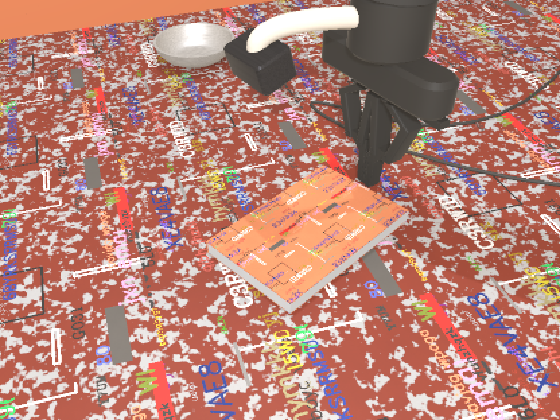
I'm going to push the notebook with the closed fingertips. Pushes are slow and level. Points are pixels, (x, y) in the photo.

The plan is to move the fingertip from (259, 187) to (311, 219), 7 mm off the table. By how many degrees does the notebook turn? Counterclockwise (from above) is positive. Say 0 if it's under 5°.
-16
